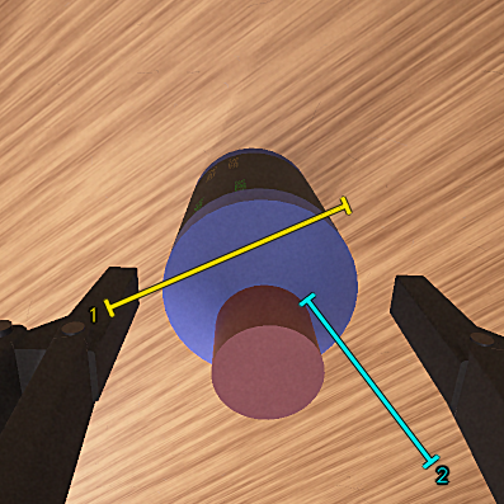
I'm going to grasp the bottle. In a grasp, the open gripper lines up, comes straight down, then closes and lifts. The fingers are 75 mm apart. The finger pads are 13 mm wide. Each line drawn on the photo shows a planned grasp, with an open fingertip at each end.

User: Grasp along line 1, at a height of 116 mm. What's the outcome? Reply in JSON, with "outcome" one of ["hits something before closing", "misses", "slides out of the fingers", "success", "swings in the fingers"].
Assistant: {"outcome": "slides out of the fingers"}
